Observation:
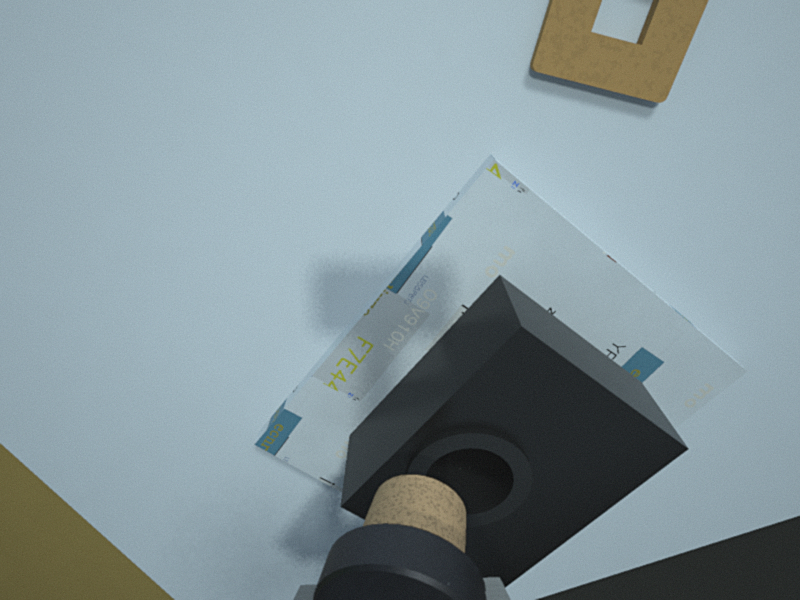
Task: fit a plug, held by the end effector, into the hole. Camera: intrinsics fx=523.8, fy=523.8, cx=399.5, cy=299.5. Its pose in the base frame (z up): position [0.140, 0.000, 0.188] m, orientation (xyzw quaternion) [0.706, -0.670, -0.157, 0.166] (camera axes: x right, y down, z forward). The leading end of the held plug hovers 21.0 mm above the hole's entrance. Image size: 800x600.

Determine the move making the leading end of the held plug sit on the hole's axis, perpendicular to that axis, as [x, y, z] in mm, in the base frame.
[-9.3, -18.8, 0.0]

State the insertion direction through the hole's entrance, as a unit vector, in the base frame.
[0.00, 0.00, -1.00]

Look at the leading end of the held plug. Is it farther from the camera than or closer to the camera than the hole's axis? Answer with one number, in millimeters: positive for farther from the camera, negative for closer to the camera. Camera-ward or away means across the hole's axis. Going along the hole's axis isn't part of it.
-12

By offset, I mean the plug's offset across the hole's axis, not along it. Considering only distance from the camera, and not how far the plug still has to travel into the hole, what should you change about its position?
Move it farther from the camera

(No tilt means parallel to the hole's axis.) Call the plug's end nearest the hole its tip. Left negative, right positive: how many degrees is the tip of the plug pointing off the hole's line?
11.7°

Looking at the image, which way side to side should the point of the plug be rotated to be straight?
Left

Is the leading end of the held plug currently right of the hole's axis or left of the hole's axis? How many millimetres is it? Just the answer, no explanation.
17 mm left

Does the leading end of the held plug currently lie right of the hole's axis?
No

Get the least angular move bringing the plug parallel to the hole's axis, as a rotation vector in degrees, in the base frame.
[12, 1, 0]

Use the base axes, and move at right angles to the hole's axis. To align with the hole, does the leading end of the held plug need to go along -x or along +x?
-x

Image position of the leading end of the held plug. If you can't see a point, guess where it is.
[419, 509]

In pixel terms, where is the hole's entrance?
[468, 482]

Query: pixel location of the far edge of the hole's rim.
[471, 514]

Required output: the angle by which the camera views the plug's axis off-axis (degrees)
49.6

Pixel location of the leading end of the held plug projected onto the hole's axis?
[476, 532]

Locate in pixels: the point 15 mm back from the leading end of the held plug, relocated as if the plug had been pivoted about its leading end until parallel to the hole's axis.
[421, 552]

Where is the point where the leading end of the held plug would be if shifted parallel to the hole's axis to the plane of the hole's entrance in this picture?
[417, 460]
